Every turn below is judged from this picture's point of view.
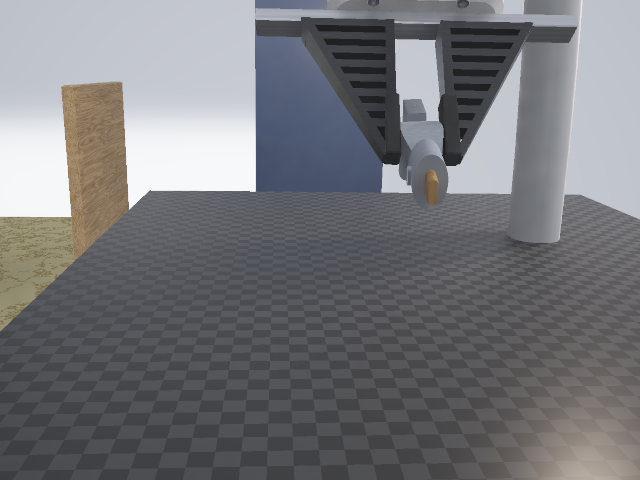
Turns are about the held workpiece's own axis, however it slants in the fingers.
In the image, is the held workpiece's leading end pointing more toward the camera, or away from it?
toward
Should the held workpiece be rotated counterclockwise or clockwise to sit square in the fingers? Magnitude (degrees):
clockwise, 4°
